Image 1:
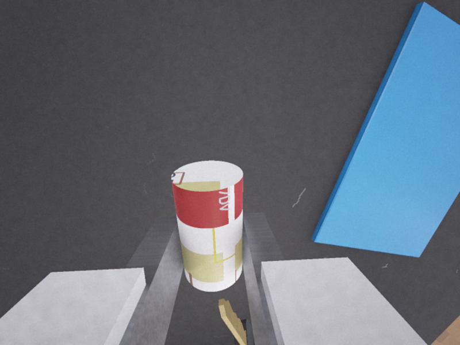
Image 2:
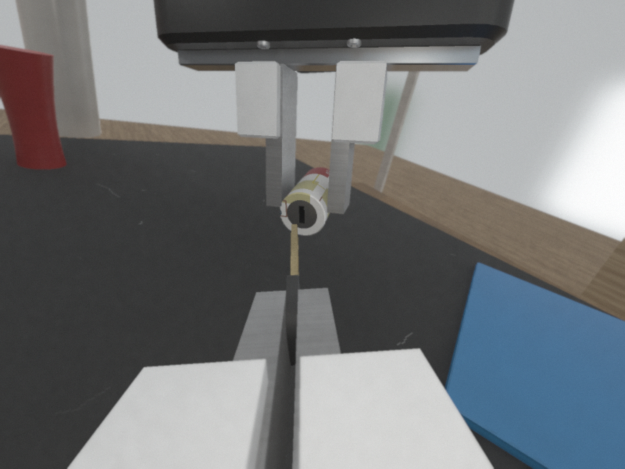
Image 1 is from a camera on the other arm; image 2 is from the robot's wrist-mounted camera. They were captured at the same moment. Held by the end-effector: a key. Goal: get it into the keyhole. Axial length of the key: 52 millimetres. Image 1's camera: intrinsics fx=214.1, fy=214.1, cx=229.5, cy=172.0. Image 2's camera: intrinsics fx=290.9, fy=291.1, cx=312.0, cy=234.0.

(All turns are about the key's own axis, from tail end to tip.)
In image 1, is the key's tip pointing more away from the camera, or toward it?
Toward
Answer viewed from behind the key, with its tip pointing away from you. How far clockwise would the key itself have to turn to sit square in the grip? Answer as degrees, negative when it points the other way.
0.0
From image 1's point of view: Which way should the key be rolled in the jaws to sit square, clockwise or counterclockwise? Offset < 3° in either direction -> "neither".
neither
